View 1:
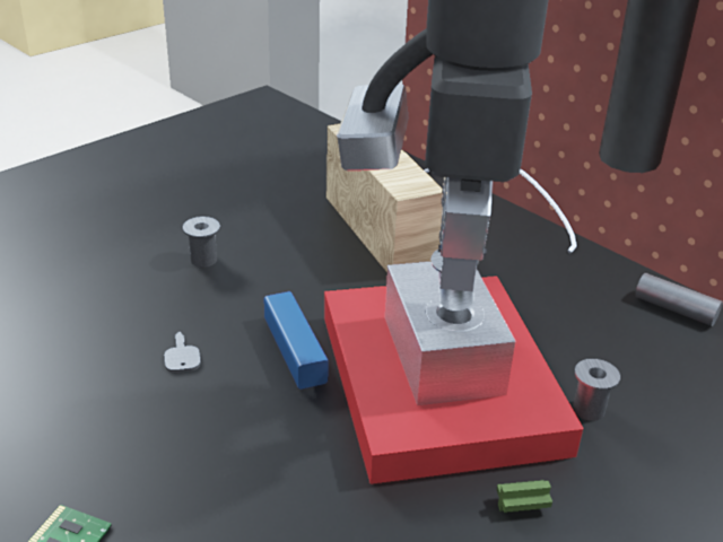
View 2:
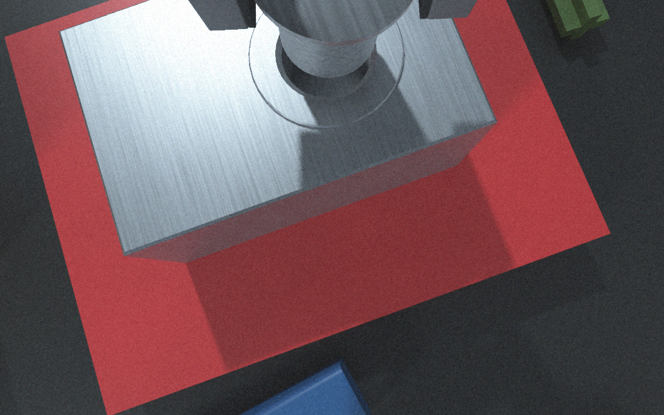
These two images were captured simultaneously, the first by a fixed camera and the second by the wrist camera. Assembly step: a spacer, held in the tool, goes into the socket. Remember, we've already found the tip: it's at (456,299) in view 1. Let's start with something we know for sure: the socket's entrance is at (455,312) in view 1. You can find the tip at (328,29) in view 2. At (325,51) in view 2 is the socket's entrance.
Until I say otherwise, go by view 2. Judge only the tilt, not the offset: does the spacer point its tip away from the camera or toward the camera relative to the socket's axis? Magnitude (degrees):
7 deg away
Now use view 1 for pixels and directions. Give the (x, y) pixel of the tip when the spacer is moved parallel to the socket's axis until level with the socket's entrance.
(455,313)
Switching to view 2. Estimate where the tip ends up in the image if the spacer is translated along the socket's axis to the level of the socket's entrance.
(330,51)
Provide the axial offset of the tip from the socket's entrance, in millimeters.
11
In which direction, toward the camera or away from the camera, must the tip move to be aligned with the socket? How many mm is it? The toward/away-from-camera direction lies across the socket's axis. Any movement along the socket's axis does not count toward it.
0 mm
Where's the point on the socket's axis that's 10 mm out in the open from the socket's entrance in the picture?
(323,32)
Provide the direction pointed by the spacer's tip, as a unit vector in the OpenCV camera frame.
[-0.03, 0.03, 1.00]
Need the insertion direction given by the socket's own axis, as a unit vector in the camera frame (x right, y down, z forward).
[0.03, 0.15, 0.99]
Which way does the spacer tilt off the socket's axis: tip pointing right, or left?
Left
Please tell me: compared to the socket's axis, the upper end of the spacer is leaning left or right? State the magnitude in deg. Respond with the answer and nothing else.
3 deg right
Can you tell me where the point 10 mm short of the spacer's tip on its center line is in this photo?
(329,11)
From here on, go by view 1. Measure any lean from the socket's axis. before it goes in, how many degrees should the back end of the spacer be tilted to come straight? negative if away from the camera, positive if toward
-4°
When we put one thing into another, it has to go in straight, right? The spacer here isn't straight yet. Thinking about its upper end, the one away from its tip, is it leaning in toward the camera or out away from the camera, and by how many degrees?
In toward the camera, 4 degrees.
